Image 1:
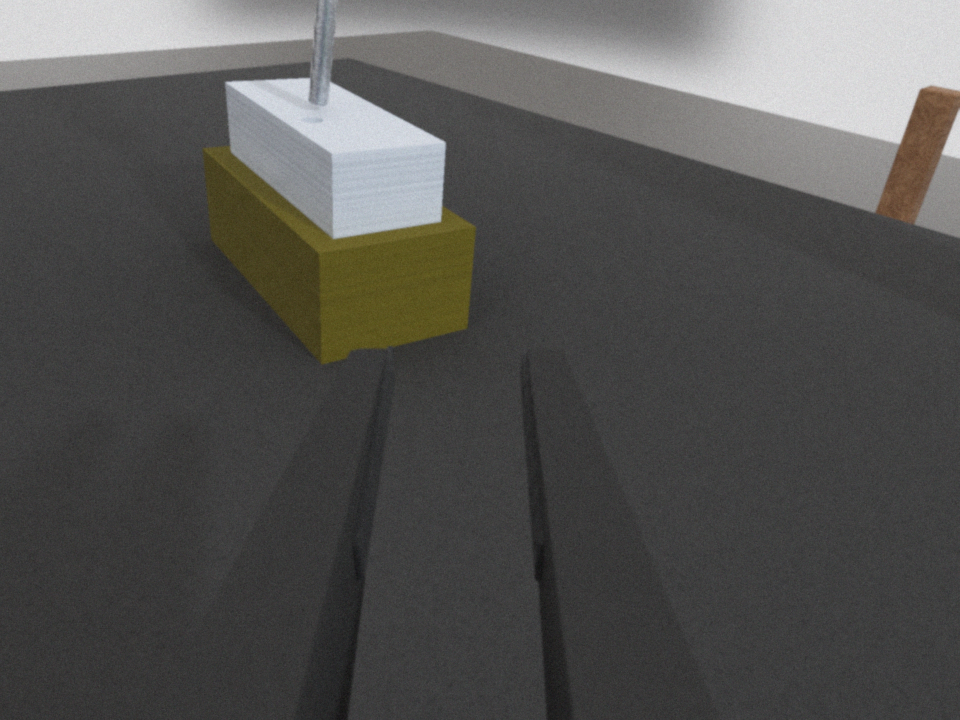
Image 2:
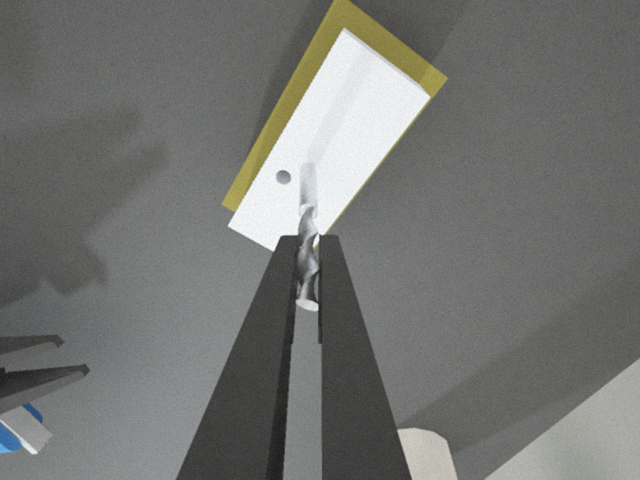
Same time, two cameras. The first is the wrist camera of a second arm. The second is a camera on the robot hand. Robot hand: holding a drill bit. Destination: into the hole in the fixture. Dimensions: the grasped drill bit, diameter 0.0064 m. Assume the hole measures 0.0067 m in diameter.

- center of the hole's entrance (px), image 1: (312, 120)
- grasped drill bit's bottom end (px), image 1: (318, 103)
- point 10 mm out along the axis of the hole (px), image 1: (311, 87)
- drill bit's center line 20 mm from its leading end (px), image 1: (323, 38)
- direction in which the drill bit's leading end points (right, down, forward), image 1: [-0.18, 0.87, 0.45]
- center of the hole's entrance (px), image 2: (283, 177)
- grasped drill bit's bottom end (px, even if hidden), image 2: (308, 168)
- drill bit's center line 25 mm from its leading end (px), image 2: (308, 201)
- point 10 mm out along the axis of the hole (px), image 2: (279, 187)
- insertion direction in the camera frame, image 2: [0.07, -0.53, 0.84]
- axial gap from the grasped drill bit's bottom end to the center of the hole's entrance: 2.3 mm
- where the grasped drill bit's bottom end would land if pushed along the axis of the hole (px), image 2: (308, 166)
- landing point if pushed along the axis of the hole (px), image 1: (318, 111)
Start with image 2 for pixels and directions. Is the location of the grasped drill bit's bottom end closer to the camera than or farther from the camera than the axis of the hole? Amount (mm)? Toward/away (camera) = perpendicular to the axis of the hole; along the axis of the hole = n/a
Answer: 8.1 mm closer
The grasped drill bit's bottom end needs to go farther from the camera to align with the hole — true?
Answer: yes
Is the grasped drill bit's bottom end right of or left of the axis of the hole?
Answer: right
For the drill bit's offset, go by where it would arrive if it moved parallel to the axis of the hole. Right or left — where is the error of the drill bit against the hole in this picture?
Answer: Right
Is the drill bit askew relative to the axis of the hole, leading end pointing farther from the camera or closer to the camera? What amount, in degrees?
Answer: 2 degrees closer
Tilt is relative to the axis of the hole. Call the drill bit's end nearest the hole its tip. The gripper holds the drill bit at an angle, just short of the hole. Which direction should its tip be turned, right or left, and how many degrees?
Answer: Right, 7 degrees
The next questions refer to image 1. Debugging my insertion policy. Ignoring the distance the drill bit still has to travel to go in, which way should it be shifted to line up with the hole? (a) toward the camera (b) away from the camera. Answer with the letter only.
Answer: a
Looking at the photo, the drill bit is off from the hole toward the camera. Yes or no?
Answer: No
